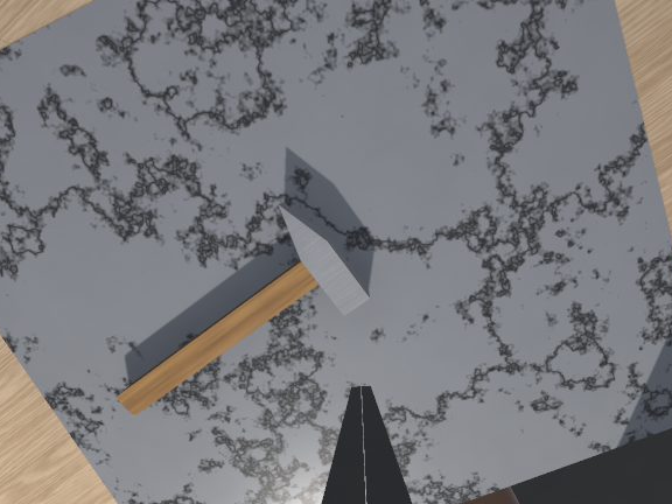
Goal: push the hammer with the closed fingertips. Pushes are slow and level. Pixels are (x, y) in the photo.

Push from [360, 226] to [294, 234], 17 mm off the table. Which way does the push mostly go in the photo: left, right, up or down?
left

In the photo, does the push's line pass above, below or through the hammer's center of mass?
Above it

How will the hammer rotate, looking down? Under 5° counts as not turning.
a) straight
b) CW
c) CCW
c
